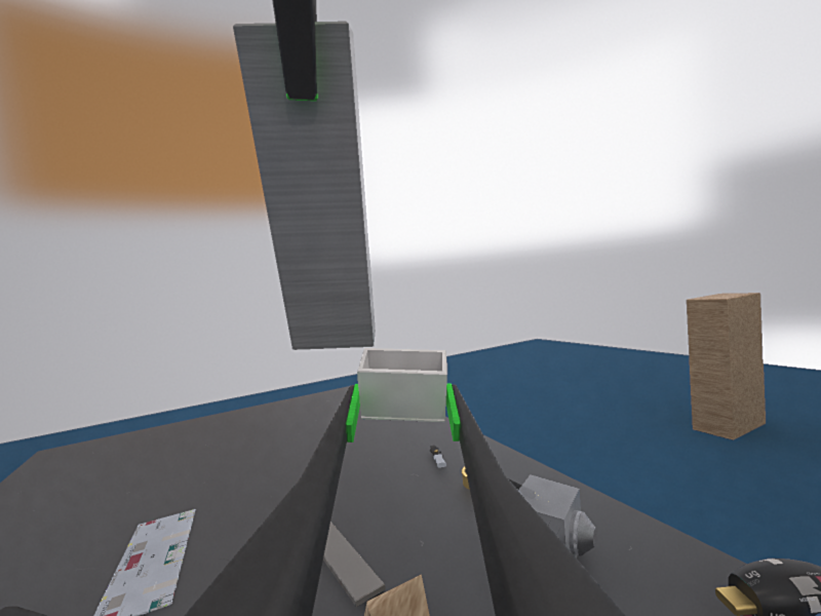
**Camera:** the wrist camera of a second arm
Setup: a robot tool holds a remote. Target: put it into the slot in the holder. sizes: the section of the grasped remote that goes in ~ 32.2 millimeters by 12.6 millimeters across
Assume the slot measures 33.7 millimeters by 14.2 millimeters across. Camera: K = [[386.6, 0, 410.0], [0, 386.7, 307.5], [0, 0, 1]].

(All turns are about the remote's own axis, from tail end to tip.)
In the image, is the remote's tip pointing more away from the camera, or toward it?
away
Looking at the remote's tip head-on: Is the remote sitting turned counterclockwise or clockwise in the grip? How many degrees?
counterclockwise, 9°
